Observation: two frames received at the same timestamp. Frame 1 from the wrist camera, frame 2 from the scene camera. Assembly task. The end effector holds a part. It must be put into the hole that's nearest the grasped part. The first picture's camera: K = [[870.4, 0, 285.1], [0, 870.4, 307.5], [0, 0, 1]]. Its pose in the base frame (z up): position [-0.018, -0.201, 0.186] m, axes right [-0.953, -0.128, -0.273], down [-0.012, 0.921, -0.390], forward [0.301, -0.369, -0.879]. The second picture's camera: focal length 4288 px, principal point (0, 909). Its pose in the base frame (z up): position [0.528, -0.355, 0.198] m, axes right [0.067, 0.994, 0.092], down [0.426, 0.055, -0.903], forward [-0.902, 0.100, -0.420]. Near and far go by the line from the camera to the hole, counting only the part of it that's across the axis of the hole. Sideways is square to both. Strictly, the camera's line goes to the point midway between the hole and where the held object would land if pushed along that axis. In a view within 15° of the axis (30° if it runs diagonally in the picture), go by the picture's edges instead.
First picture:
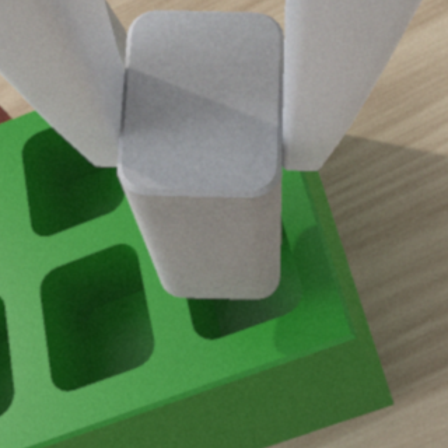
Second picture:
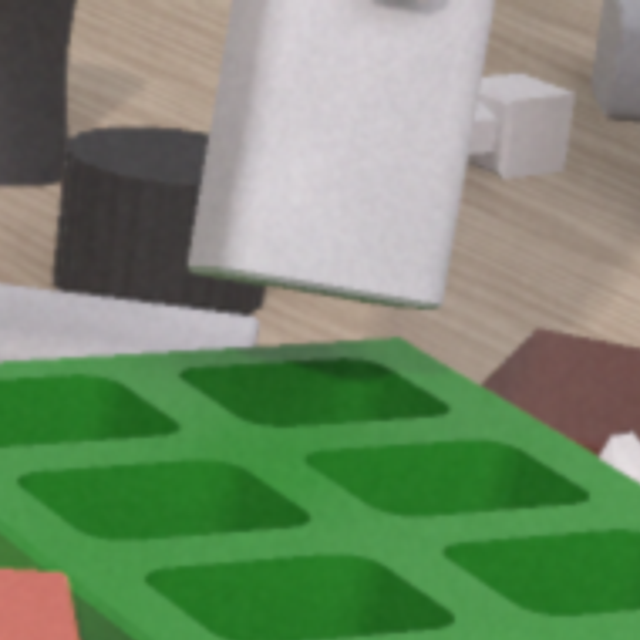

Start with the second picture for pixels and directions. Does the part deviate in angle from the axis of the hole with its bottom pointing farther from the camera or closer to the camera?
closer
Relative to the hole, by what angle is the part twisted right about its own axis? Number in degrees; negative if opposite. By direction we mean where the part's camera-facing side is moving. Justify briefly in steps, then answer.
Across its bottom, its midline runs from (207, 273) to (417, 309)
Matched to the hole, that would run from (219, 274) to (403, 307)
So it's rolled about 16° left
Answer: -16
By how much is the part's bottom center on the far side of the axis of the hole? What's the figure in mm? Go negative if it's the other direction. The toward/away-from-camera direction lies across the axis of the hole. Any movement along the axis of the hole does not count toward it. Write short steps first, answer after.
The second picture: bottom at (312, 291), hole at (314, 391)
The first picture: bottom at (222, 227), hole at (235, 263)
Let g be the gap along the axis, d the offset away from the second picture's camera, and s the offset to the right in the second picture
s ≈ -1.7 mm
In the second picture it looks 11.7 mm out along the axis: 0.95 g + 0.3 d = 11.7
In the first picture it looks 6.7 mm out along the axis: 0.54 g - 0.65 d - 0.53 s = 6.7
Solving: g = 12.0 mm, d = 1.0 mm
Answer: 1.0
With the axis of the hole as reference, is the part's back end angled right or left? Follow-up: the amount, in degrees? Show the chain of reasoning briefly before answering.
Bottom at (312, 291)
30 mm back along its center line: (356, 36)
If it were straight, that would be at (344, 40)
The difference has a component of 10.8 px right
At about 8.6 px/mm, that's 10.8 / 8.6 = 1.3 mm
Its back end leans asin(1.3 / 30) = 2° that way, so its bottom points left
Answer: 2° right
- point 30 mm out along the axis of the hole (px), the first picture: (176, 184)
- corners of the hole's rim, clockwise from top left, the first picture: (169, 223), (272, 184), (307, 307), (196, 346)
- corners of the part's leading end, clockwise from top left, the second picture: (186, 272), (228, 273), (442, 310), (392, 307)
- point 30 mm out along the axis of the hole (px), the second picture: (346, 146)
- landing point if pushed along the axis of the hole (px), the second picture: (300, 387)
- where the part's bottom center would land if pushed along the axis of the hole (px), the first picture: (242, 256)
